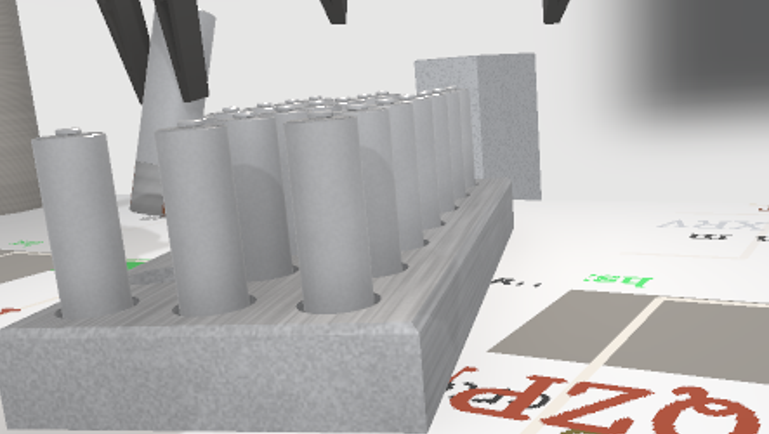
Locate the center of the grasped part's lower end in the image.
(159, 215)
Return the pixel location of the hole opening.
(159, 275)
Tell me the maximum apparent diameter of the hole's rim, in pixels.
73 px
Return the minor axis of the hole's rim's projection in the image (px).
14 px
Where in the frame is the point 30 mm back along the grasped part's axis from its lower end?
(175, 93)
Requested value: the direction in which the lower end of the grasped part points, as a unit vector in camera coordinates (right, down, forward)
[-0.14, 0.99, 0.05]
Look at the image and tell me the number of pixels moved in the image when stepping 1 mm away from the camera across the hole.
0.8
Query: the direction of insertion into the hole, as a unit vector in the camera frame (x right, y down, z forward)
[0.07, 0.97, 0.22]
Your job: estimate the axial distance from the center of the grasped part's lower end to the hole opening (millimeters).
15 mm
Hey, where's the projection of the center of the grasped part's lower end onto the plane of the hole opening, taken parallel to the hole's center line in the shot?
(168, 273)
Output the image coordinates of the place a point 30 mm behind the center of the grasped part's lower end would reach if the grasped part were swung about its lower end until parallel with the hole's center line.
(141, 91)
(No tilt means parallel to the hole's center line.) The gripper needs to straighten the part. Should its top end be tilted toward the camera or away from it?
toward
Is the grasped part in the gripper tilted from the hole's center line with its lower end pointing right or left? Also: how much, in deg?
Left, 15°
